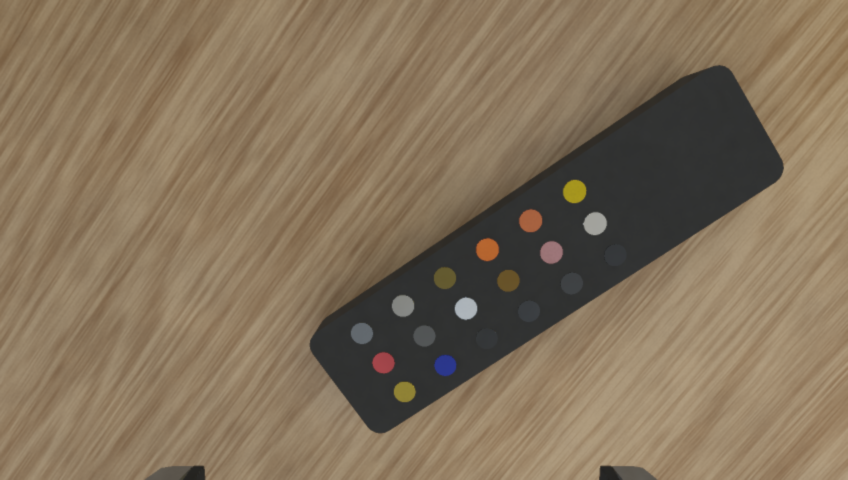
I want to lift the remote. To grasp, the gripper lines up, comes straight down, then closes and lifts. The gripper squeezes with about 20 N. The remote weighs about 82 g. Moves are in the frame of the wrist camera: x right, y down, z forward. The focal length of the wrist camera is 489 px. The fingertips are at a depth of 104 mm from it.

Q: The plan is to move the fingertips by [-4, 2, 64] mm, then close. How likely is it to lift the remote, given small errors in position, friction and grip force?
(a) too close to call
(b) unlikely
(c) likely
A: b

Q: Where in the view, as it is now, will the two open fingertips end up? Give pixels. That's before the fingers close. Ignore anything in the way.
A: [278, 390] and [520, 390]

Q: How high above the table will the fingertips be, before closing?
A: 8 mm
